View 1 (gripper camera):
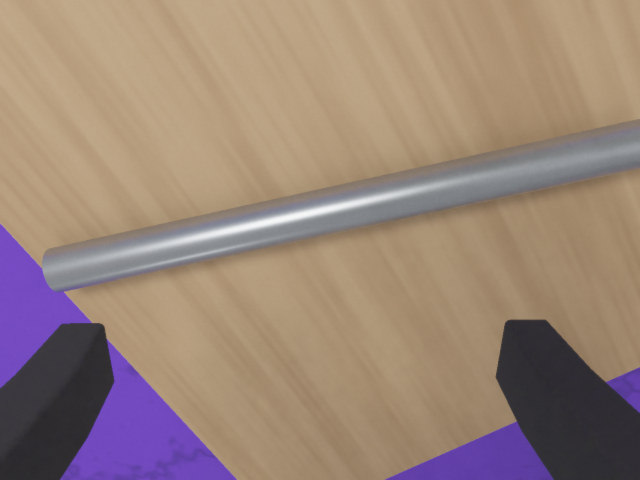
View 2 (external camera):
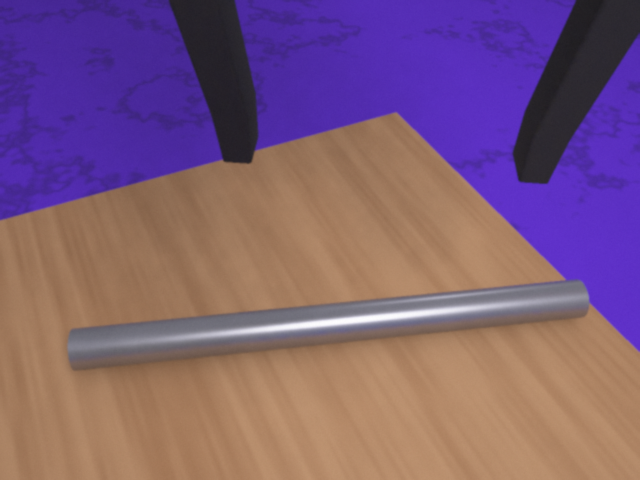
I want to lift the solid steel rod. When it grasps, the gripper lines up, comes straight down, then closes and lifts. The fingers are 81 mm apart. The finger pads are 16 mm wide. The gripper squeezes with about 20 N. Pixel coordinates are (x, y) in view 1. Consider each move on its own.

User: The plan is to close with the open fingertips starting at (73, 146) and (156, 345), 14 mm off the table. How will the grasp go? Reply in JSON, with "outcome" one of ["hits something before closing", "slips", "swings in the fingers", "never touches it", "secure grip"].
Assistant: {"outcome": "slips"}

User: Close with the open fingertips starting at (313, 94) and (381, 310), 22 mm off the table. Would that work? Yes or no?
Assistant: No

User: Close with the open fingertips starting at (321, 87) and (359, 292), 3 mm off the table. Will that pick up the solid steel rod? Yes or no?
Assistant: Yes

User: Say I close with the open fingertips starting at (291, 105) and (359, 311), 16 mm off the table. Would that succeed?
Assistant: No.

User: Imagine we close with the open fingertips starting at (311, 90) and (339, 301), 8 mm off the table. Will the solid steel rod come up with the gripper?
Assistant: Yes.
